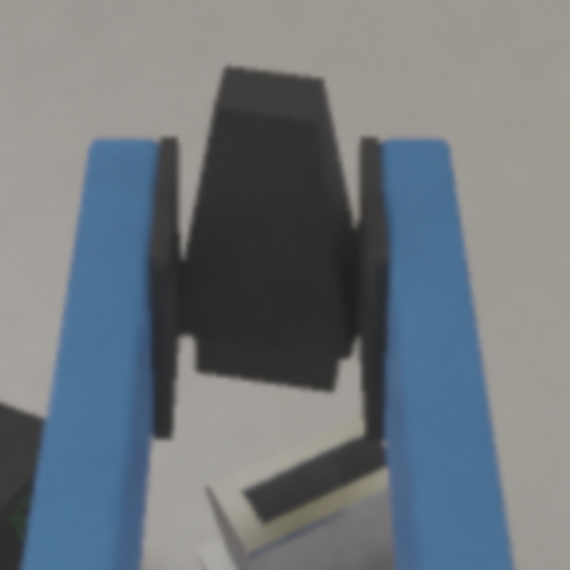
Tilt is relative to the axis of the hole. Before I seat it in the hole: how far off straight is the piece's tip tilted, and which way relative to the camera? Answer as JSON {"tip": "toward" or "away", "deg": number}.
{"tip": "away", "deg": 12.0}
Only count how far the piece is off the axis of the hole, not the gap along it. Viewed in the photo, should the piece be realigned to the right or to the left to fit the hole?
Right
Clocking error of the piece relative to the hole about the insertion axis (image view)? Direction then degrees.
CW 33.8 deg
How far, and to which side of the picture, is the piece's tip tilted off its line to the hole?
10.6° to the left
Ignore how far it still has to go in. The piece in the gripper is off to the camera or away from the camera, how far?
Away from the camera, 4 mm.
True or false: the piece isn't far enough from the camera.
False
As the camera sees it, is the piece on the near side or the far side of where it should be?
the far side
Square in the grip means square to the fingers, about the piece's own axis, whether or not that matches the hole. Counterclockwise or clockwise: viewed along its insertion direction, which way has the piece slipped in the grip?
It has slipped clockwise in the grip.
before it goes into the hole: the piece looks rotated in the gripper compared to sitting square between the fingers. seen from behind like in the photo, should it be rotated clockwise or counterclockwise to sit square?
counterclockwise
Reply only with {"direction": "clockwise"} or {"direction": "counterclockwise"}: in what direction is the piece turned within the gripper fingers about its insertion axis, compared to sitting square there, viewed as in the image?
{"direction": "clockwise"}
